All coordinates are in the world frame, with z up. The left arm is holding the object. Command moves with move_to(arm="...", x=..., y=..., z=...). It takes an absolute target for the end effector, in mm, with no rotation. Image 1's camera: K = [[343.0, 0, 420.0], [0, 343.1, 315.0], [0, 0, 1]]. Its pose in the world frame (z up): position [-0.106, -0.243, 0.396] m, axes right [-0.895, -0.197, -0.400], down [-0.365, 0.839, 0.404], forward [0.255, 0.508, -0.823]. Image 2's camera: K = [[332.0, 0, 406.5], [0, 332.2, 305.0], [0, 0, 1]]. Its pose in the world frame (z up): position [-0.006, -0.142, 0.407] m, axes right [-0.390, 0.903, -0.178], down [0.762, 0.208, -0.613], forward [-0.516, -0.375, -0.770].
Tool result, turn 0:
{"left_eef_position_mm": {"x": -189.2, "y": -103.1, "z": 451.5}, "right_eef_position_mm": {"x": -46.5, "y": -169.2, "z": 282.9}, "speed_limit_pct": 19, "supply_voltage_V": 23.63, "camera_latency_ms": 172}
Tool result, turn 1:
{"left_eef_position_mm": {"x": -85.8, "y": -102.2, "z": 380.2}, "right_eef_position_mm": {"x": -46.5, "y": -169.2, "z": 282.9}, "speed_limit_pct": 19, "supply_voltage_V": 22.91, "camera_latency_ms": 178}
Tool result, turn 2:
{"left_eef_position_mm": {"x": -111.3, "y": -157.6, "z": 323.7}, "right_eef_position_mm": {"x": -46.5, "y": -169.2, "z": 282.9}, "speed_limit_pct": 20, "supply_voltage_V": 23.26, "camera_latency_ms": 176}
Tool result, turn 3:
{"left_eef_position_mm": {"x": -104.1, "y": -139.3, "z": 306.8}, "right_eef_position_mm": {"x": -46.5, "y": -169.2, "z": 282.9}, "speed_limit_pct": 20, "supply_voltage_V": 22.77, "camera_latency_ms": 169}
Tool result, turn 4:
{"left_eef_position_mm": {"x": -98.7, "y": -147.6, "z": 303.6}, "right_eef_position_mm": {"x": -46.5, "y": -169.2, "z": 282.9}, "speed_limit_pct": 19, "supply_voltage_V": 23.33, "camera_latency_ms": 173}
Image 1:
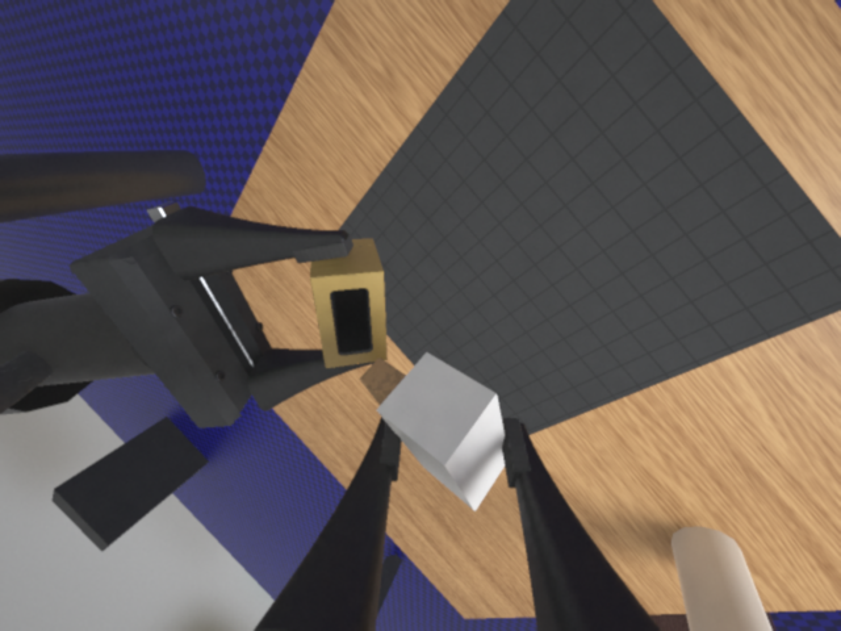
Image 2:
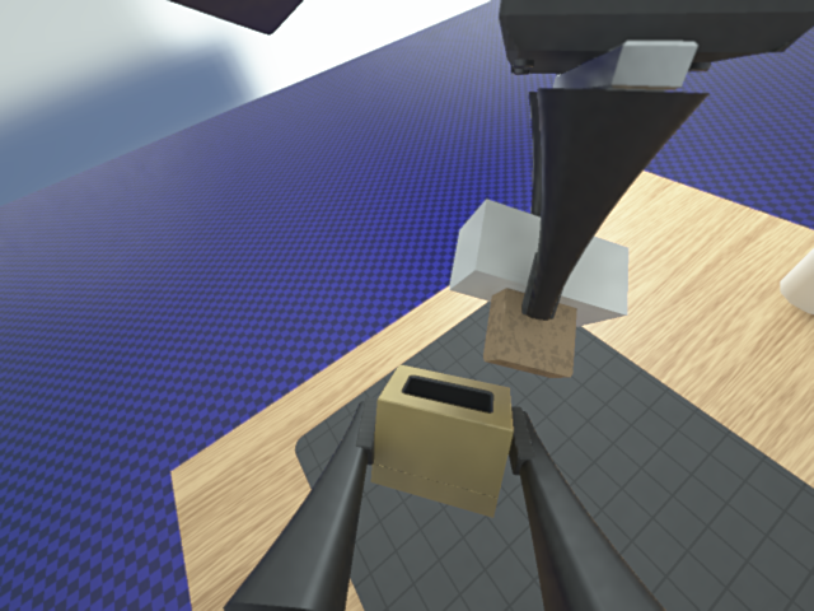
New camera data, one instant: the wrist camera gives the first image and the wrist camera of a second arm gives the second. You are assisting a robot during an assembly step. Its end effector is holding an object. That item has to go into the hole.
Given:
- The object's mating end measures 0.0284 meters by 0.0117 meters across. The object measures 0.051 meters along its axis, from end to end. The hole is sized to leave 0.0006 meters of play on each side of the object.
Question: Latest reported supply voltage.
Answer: 23.33 V
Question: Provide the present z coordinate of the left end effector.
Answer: 303.6 mm
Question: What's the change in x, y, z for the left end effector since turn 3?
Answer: {"x": 5.4, "y": -8.3, "z": -3.2}
